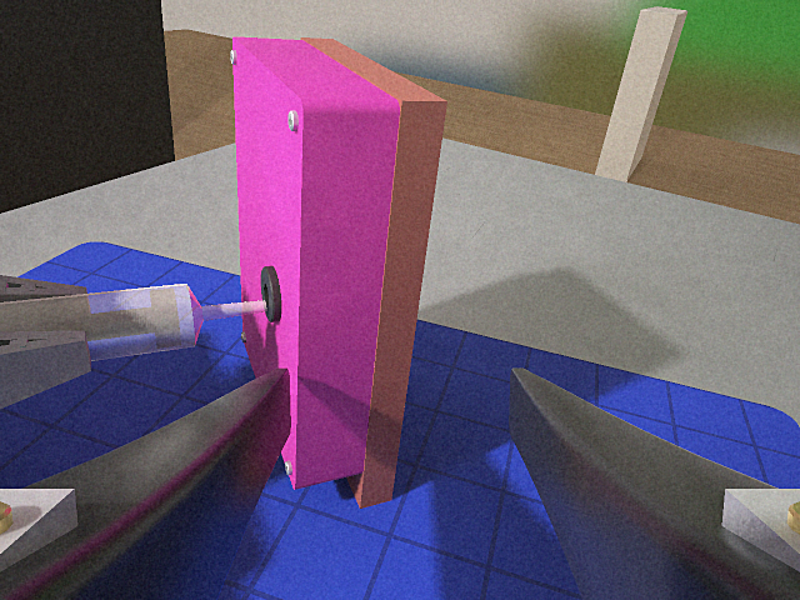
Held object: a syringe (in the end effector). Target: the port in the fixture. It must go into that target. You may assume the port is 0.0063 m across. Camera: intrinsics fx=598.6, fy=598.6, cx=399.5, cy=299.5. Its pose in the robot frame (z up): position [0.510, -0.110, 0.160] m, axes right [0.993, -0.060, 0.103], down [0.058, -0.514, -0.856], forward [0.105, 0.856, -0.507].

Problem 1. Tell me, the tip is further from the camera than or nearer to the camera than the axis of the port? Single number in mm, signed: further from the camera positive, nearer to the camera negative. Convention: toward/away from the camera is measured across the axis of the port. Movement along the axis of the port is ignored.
-0.4

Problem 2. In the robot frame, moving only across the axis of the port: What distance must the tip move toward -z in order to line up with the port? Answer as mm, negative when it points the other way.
-2.5

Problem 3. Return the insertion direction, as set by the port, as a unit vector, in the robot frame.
[0.94, 0.34, 0.00]

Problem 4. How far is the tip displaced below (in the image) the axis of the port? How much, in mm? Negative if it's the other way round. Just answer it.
3.2

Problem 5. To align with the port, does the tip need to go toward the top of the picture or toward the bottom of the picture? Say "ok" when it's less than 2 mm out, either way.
up

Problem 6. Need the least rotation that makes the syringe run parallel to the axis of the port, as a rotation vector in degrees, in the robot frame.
[0, 0, 0]

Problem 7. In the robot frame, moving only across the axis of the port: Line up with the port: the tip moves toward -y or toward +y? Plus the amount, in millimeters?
+y, 1.9 mm
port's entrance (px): (266, 294)
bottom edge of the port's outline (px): (267, 305)
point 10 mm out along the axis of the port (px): (230, 298)
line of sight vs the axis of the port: 80°
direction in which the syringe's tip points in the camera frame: [0.91, -0.12, 0.39]
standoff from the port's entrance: 0.8 mm
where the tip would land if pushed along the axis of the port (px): (268, 305)
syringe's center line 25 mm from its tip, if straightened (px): (172, 317)
